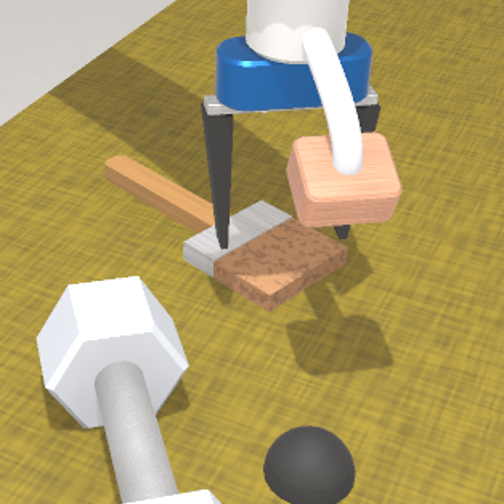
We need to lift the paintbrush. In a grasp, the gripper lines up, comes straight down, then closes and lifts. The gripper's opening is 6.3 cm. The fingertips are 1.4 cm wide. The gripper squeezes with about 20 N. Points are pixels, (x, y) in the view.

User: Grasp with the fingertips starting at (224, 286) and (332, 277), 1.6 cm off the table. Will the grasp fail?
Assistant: Yes
